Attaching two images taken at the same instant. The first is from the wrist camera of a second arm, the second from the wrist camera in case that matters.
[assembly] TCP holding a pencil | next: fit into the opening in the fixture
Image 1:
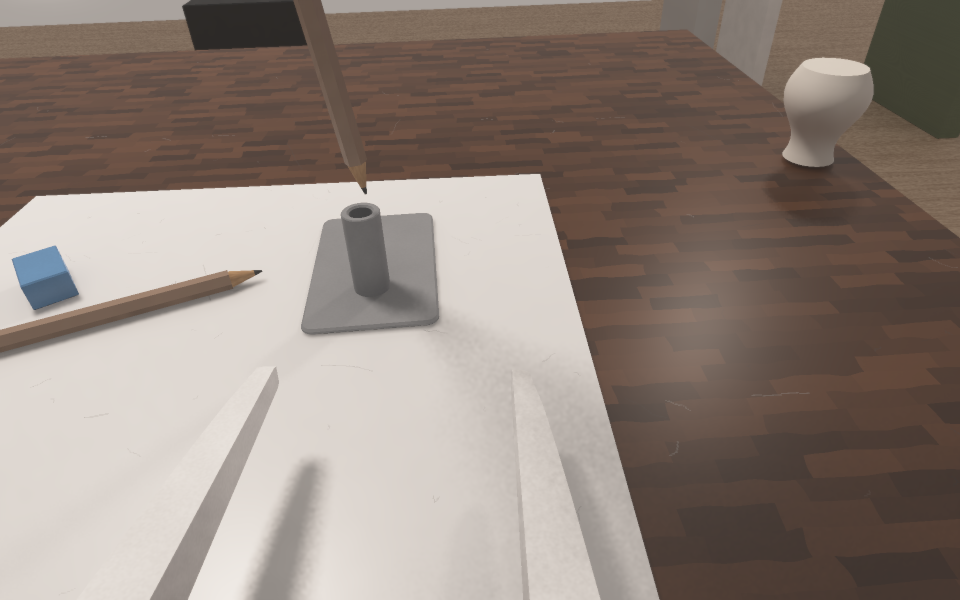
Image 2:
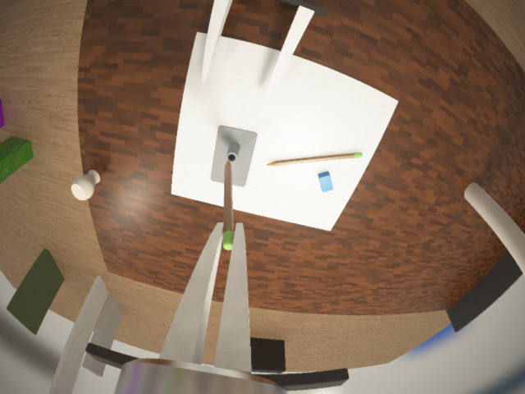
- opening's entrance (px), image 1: (360, 211)
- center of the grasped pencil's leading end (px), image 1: (365, 194)
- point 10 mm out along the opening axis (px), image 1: (356, 187)
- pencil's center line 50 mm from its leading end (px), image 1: (325, 59)
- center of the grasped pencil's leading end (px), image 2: (228, 160)
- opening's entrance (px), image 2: (231, 157)
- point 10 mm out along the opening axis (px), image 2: (230, 161)
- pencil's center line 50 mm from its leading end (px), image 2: (228, 181)
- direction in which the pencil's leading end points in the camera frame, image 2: [-0.12, -0.57, 0.81]
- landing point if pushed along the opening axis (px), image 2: (229, 157)
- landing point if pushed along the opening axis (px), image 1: (368, 209)
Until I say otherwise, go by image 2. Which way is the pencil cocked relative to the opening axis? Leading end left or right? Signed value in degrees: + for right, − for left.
-7
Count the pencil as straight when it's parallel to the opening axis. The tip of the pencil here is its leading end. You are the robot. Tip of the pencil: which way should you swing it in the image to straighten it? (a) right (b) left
a
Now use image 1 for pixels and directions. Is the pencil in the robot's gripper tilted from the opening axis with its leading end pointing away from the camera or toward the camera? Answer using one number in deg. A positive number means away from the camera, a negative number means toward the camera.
0
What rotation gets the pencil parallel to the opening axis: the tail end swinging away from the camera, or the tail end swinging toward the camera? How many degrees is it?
0°
